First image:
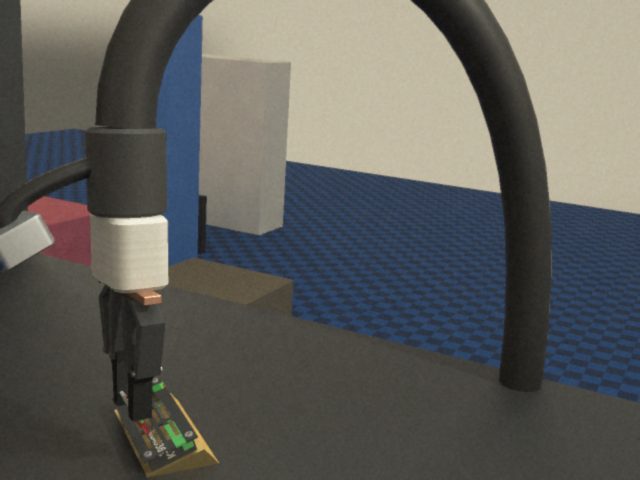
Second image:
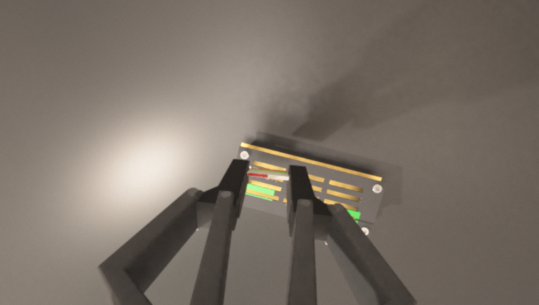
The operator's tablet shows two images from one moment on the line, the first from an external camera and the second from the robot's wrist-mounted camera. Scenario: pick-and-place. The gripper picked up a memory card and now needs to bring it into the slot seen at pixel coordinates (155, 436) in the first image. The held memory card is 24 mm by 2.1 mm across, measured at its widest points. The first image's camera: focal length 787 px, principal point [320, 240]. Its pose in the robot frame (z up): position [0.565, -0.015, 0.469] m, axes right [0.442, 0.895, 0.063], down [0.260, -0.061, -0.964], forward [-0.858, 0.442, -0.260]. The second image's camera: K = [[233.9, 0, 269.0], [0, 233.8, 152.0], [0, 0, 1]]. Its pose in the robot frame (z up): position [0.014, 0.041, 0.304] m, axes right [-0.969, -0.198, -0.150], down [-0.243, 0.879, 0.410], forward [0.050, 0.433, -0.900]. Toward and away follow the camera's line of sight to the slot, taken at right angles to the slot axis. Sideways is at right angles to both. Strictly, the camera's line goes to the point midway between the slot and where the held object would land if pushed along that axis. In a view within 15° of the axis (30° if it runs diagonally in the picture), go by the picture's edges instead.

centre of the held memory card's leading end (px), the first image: [143, 429]
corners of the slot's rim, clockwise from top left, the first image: [149, 429], [153, 427], [162, 442], [158, 444]
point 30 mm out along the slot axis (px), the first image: [143, 404]
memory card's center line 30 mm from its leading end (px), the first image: [127, 398]
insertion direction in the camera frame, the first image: [0.23, 0.89, 0.39]
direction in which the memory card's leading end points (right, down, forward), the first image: [0.33, 0.87, 0.37]
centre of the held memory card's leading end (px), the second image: [268, 170]
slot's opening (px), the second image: [266, 176]
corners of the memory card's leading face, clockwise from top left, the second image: [251, 167], [285, 170], [285, 173], [251, 170]
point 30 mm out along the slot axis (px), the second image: [262, 186]
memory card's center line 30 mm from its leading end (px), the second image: [268, 175]
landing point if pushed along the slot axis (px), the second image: [269, 167]
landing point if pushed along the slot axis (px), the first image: [147, 439]
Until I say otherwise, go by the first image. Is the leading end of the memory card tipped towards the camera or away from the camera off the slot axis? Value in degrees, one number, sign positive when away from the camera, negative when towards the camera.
-2
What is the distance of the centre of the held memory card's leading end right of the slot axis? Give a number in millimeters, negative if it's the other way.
-7
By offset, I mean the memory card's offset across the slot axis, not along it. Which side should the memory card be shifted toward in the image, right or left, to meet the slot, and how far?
Right, 7 mm
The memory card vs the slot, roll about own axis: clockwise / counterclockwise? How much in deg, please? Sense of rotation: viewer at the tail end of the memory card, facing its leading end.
counterclockwise, 8°
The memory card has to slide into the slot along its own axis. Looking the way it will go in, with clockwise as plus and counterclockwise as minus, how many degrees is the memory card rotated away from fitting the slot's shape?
-8°
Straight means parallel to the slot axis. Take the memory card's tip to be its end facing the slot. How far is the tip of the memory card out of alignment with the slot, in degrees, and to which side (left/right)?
6 degrees, right
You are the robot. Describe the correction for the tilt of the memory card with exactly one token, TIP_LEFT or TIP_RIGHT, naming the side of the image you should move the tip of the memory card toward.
TIP_LEFT
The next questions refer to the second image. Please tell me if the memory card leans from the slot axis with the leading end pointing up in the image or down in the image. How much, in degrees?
down, 5°
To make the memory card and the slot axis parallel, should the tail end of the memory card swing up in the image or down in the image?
down
